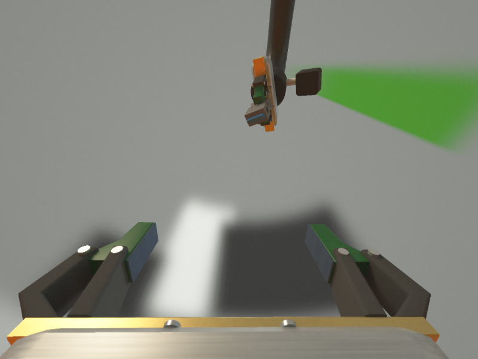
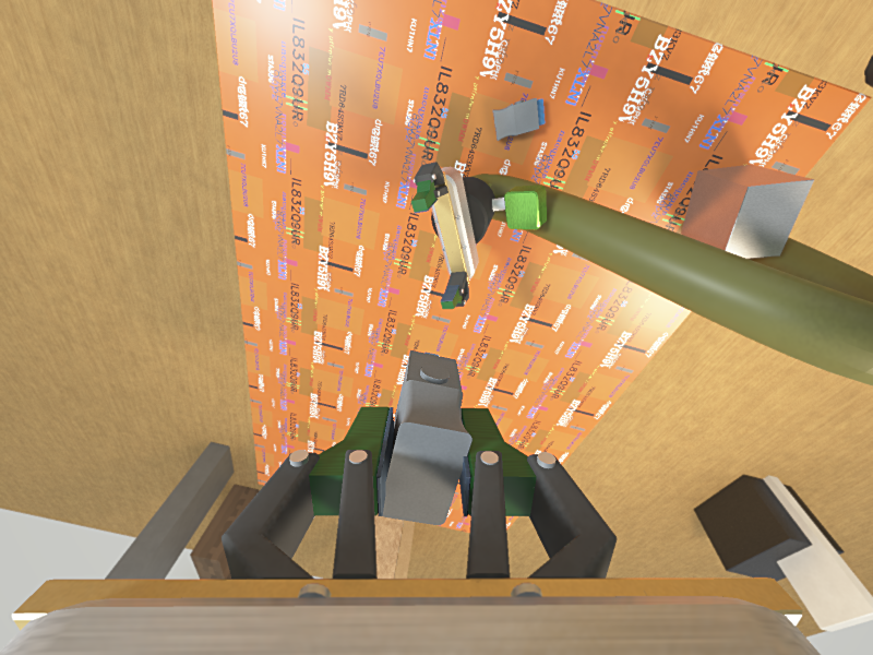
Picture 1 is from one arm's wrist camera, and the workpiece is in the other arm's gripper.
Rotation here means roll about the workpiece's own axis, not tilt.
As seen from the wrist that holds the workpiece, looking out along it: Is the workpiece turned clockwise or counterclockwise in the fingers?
Clockwise
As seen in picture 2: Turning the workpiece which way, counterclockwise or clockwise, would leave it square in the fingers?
Counterclockwise
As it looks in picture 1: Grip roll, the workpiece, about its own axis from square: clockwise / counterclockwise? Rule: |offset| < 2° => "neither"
Counterclockwise
